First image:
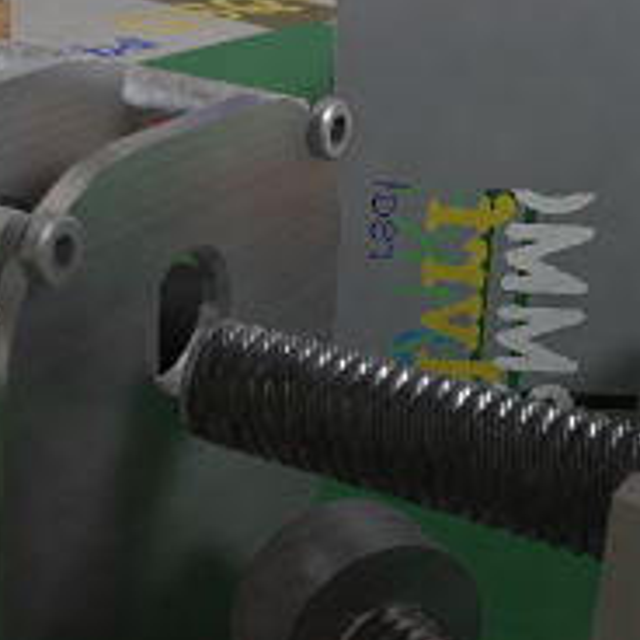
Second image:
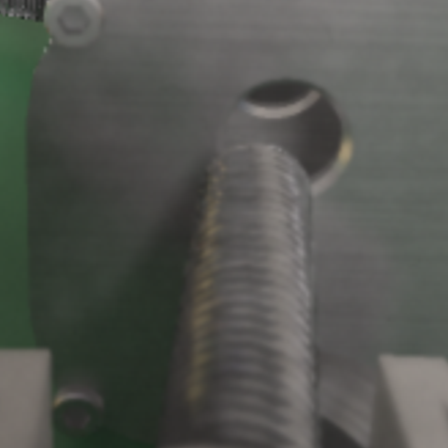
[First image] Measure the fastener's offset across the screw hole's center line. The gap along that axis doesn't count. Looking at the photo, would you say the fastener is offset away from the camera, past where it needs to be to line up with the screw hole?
No

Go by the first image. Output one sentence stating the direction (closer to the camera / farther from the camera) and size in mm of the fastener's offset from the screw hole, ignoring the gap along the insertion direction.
The fastener is 1.1 mm closer to the camera.

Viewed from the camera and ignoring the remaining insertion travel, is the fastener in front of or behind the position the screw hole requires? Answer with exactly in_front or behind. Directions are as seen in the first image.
in_front

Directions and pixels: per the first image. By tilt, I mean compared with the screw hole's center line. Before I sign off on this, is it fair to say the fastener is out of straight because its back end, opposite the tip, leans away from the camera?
No

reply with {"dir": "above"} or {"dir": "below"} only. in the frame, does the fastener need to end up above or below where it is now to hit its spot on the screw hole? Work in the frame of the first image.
{"dir": "above"}
